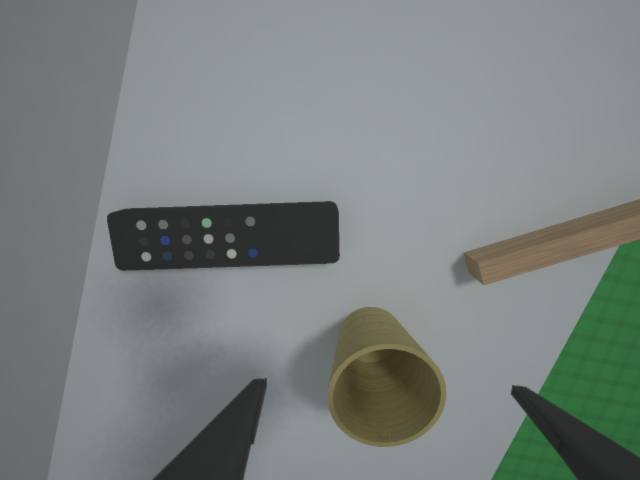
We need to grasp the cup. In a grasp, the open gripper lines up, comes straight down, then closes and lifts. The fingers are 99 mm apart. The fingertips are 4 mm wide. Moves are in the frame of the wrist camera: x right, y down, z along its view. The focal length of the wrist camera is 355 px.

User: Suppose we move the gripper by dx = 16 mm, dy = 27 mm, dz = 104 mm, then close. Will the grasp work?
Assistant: Yes.

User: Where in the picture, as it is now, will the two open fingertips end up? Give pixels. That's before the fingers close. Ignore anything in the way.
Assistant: (311, 360) and (453, 364)

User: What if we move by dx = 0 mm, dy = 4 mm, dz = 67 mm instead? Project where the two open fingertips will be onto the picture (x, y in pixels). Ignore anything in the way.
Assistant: (283, 343) and (450, 348)

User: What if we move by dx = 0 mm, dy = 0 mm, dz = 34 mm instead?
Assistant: (277, 355) and (474, 360)

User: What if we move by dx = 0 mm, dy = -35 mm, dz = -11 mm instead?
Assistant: (262, 301) and (526, 308)

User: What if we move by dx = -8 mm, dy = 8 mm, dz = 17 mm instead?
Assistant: (254, 385) and (473, 391)

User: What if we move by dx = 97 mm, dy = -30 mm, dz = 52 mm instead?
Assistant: (456, 289) and (635, 294)

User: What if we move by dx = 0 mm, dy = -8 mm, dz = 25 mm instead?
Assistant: (274, 343) and (482, 349)

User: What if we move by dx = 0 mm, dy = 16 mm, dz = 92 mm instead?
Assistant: (287, 351) and (436, 355)
